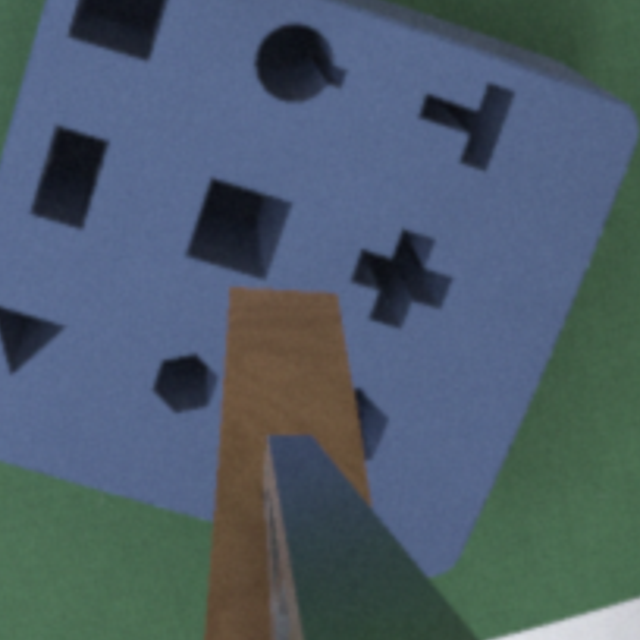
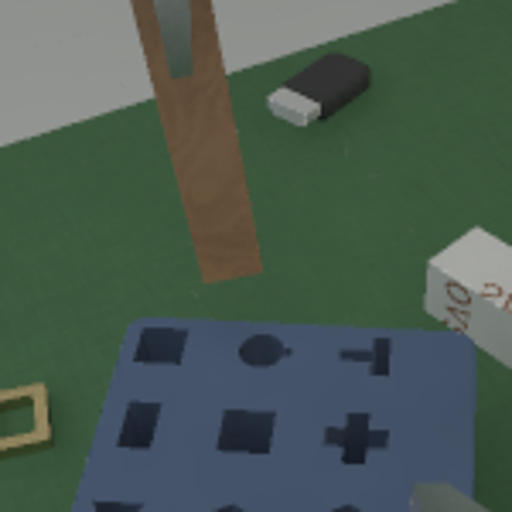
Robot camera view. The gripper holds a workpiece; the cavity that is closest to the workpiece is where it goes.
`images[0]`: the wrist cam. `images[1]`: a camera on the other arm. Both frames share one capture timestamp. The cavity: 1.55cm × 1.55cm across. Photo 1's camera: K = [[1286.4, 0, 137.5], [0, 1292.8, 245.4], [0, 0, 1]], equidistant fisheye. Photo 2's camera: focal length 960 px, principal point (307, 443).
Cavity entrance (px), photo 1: (238, 229)
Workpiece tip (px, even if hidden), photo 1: (279, 338)
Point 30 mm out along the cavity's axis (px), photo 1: (246, 284)
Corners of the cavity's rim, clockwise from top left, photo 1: (211, 177), (292, 202), (265, 280), (184, 256)
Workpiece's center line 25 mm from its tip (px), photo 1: (282, 417)
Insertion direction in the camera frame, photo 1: [0.03, -0.30, 0.95]
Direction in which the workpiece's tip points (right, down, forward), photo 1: [0.09, -0.30, 0.95]
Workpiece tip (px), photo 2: (230, 260)
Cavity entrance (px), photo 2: (246, 431)
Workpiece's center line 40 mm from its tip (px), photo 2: (199, 117)
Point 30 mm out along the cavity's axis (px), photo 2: (235, 362)
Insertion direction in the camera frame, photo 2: [0.05, 0.60, 0.80]
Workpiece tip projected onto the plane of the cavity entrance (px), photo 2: (254, 419)
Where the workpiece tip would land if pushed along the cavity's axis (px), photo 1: (255, 209)
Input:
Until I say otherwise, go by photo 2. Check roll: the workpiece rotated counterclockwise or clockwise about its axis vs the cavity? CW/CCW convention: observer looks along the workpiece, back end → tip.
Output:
Counterclockwise
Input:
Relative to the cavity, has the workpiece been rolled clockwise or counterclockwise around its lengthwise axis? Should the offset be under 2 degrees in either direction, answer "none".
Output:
Counterclockwise
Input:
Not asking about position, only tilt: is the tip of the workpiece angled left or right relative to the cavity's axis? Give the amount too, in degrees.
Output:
Right, 3 degrees
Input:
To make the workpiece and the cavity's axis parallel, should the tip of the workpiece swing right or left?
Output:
Left
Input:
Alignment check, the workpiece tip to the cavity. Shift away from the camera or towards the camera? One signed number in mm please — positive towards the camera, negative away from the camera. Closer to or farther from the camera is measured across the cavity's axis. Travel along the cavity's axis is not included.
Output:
3.9
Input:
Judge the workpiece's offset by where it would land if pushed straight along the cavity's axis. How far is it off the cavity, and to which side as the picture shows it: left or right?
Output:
2.8 mm to the right
